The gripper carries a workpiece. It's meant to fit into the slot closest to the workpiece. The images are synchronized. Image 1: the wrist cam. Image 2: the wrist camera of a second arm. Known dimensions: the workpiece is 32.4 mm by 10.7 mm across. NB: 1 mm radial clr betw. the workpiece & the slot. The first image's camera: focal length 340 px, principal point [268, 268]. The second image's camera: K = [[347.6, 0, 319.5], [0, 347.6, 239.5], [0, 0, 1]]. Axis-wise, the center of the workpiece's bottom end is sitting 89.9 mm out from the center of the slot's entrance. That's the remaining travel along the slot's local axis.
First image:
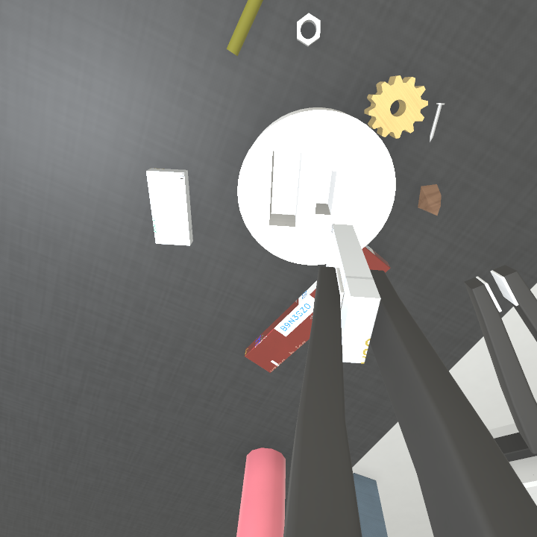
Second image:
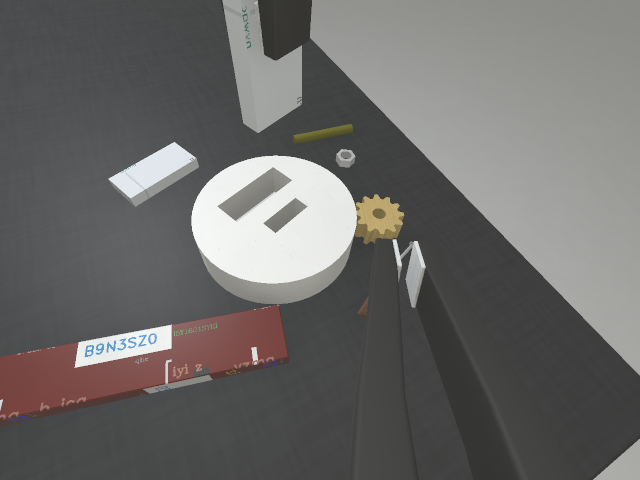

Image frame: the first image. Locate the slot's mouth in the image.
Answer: [325, 193]

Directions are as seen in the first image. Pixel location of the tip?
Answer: [337, 251]

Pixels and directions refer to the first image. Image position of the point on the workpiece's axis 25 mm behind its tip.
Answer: [343, 275]

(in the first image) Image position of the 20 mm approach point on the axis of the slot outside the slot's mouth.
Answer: [327, 200]

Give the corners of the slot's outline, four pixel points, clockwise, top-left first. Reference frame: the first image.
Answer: [319, 170], [336, 171], [330, 215], [314, 214]

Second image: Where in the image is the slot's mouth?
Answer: [285, 214]

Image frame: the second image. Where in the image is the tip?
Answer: [273, 113]

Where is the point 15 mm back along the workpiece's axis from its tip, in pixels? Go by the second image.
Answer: [271, 87]

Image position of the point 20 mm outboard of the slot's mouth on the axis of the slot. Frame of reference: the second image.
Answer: [285, 196]

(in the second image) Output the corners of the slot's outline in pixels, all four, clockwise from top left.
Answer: [263, 223], [295, 197], [307, 206], [275, 233]

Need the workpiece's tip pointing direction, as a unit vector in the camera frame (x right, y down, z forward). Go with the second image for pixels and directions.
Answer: [-0.04, 0.55, 0.84]

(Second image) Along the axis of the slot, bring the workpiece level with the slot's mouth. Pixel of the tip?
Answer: [279, 220]

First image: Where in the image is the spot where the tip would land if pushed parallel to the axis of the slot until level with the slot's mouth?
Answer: [324, 202]

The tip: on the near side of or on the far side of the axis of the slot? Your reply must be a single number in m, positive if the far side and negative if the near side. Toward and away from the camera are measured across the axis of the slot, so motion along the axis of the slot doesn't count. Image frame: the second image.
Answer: -0.005

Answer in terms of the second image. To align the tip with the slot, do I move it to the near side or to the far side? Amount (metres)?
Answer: 0.005 m to the far side

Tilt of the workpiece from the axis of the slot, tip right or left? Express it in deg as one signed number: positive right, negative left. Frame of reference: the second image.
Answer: 1

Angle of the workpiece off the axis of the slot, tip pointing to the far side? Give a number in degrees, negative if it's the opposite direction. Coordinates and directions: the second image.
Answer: 2

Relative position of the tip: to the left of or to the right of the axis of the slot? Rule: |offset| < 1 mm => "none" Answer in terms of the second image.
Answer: Left

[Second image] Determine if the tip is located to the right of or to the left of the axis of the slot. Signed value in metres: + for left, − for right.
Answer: 0.005

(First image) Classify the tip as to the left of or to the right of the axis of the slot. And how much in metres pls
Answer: 0.002 m left

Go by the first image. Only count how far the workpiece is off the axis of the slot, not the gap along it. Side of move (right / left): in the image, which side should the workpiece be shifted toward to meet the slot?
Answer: Right
